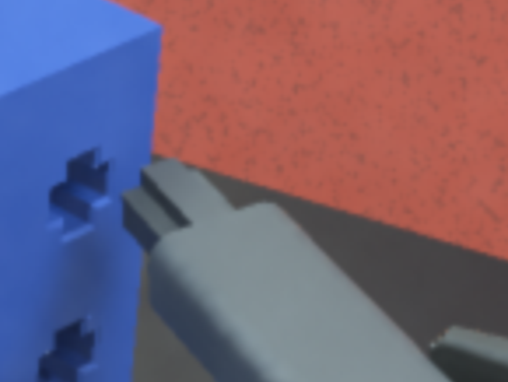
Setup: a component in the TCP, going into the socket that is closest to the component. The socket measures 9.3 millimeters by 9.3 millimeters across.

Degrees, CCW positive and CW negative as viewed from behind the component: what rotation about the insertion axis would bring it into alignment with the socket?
-8°
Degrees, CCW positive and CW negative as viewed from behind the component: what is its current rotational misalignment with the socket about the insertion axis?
8°
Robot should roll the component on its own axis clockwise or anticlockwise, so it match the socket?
clockwise
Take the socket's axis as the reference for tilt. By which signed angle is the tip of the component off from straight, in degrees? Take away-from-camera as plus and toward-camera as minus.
+15°
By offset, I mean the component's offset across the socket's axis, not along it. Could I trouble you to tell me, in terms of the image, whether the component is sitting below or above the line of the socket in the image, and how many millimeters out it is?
Above, 3.6 mm
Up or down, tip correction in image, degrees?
Down 13°
